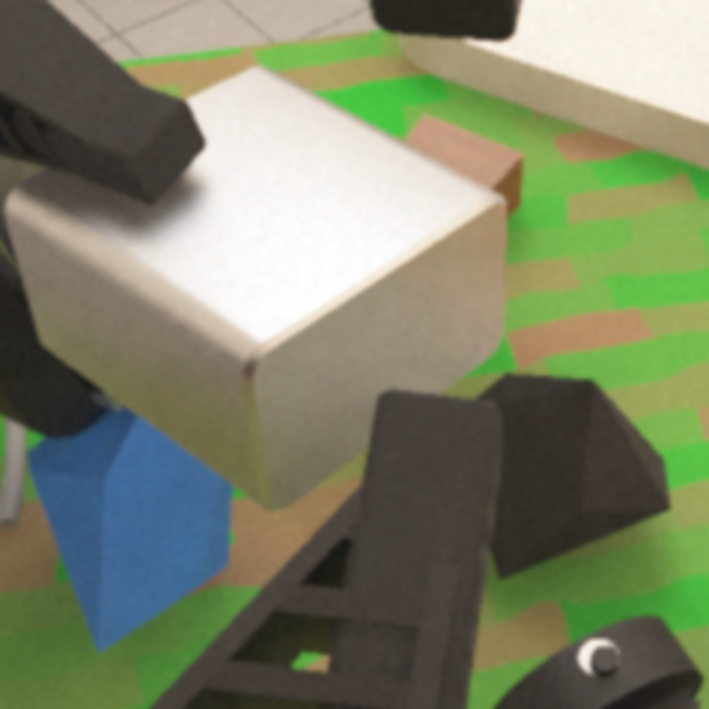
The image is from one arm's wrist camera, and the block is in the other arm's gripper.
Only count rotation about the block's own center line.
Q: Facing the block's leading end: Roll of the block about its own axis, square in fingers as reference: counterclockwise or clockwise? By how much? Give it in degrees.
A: clockwise, 15.1°
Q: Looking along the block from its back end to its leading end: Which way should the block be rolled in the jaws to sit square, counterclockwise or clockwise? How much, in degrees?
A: clockwise, 15.1°
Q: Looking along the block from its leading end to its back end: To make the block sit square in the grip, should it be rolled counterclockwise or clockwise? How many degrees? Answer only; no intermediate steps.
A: counterclockwise, 15.1°
